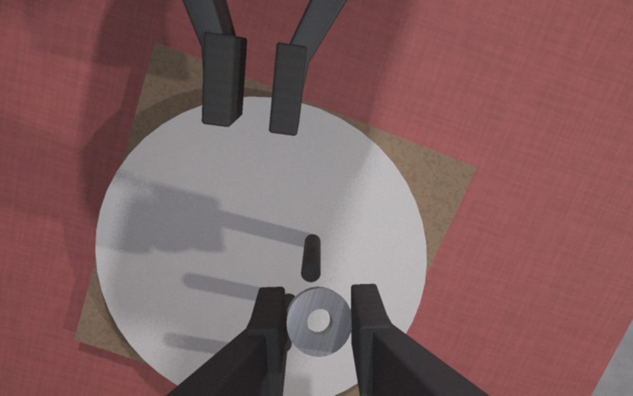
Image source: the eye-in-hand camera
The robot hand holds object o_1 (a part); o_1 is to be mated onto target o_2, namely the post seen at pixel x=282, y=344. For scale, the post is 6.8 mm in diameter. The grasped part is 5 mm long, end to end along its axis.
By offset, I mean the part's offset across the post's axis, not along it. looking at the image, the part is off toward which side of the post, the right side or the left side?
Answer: the right side
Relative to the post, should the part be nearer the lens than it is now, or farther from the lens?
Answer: Farther
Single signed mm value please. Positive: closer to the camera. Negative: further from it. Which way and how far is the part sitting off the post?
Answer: 17.6
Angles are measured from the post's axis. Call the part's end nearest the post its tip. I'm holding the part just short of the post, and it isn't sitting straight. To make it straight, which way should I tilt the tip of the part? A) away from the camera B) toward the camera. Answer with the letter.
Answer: B
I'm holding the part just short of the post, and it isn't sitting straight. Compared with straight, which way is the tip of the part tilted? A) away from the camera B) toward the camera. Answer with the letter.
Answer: A
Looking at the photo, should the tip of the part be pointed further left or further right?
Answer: It should be pointed further right.
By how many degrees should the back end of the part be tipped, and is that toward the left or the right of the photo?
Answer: 7°, toward the left.
